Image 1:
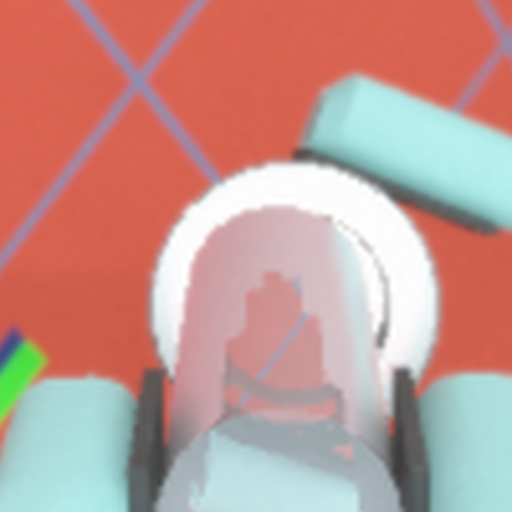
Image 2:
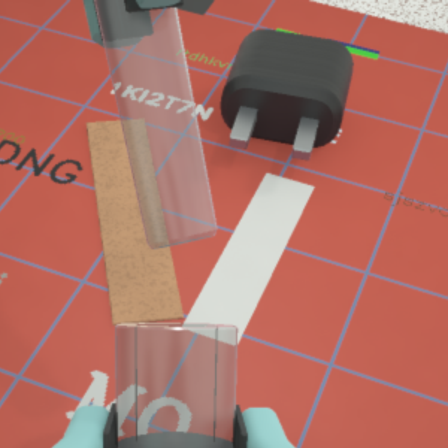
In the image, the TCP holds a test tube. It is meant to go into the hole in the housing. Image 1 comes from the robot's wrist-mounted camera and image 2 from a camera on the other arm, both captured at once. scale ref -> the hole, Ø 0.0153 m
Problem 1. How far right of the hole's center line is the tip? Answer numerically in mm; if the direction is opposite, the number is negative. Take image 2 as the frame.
1.1
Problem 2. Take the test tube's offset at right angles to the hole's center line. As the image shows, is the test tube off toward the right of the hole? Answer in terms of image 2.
Yes
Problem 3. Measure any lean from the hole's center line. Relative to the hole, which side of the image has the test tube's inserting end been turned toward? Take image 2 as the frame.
Right
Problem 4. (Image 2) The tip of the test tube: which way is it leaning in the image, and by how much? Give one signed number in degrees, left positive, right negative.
-13°
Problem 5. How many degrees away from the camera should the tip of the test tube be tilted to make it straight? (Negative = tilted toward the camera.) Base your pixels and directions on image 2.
-6°
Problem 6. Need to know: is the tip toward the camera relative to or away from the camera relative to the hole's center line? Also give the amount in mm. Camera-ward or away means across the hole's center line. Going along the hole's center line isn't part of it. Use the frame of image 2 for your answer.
Away, 1.8 mm
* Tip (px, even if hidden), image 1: (276,290)
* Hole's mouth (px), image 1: (294,308)
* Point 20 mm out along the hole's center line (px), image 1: (293,316)
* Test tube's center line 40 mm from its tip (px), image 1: (278,477)
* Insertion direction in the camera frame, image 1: [-0.01, -0.14, 0.99]
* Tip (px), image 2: (183,242)
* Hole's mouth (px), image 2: (176,325)
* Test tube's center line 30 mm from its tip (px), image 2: (146,60)
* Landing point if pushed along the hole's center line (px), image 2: (182,324)
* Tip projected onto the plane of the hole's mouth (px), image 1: (278,286)
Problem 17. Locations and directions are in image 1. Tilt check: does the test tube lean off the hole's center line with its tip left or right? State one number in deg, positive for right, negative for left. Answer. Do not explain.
-1
